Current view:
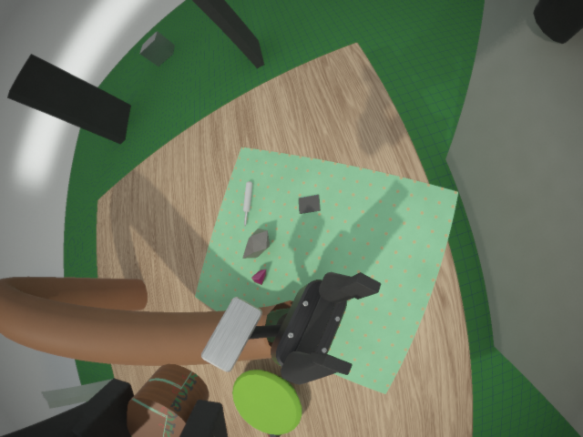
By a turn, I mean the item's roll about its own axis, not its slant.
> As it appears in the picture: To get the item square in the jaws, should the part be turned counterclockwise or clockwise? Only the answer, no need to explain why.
counterclockwise
